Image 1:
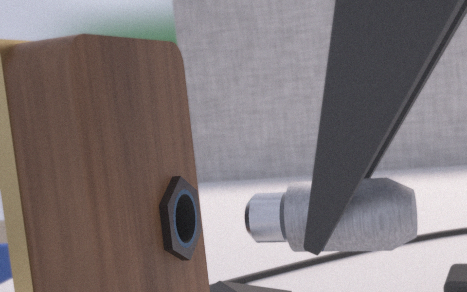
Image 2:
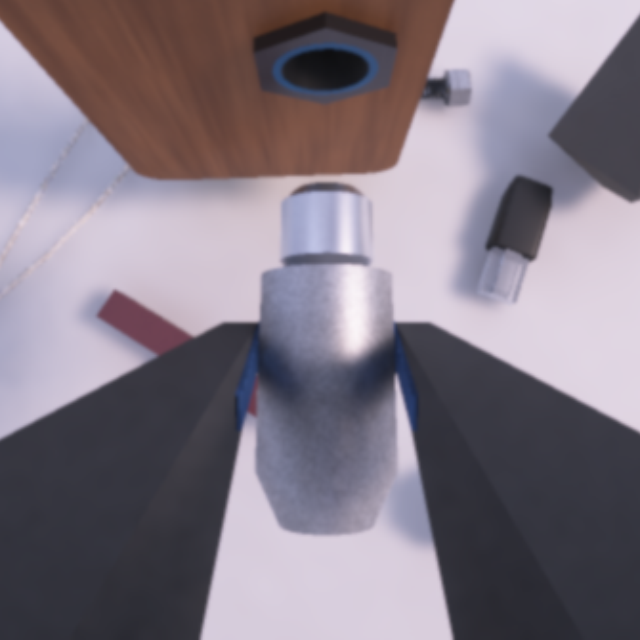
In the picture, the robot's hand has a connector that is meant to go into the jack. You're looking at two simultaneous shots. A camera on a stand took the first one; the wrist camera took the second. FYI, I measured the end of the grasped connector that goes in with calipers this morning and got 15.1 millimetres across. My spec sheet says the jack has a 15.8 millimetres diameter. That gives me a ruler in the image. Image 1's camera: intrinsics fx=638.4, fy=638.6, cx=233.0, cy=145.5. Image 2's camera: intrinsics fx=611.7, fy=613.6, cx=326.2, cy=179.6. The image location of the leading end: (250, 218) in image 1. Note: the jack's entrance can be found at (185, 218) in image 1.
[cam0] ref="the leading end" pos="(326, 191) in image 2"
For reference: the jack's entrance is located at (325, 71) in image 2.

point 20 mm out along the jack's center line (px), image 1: (244, 216)
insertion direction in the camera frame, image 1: [-0.94, 0.07, 0.33]
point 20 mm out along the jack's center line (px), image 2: (329, 178)
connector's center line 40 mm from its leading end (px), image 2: (326, 454)
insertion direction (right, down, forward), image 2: [-0.04, -0.95, 0.31]
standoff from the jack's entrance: 22.0 mm
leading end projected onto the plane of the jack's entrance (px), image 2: (321, 72)
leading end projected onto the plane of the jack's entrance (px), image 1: (185, 220)
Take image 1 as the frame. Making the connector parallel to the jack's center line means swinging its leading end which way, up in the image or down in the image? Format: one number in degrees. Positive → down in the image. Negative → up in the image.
0
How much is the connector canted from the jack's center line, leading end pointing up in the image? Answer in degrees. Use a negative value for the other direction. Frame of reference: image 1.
0
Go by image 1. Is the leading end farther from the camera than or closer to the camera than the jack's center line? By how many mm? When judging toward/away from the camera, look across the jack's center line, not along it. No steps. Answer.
closer, 0.5 mm
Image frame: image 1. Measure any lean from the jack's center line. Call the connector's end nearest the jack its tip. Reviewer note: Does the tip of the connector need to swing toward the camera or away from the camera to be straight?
The tip needs to swing 2° toward the camera.
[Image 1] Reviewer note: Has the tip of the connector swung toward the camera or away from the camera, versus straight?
The tip has swung 2° away from the camera.
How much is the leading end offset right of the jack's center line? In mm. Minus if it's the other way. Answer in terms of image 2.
-0.6
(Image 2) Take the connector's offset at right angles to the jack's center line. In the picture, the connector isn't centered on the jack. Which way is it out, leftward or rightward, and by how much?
Leftward, 0.6 mm
